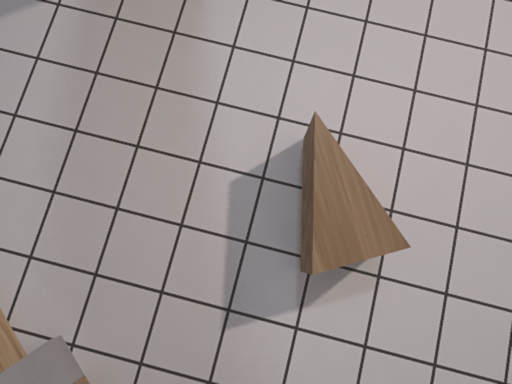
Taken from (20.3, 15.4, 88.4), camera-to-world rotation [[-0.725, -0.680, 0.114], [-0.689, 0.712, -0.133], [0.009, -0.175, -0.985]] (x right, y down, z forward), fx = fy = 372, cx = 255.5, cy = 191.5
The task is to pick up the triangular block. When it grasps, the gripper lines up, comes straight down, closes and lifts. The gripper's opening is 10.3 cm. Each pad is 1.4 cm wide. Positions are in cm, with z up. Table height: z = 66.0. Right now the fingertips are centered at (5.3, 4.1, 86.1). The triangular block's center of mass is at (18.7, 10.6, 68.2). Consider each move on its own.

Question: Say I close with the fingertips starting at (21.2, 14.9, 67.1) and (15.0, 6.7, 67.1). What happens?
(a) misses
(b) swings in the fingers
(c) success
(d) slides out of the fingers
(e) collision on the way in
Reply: c

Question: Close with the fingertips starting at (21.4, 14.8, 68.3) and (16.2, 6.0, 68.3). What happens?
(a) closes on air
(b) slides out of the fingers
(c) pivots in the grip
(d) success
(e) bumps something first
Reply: d

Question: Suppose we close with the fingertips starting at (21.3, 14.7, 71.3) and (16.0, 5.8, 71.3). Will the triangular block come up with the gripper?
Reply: No
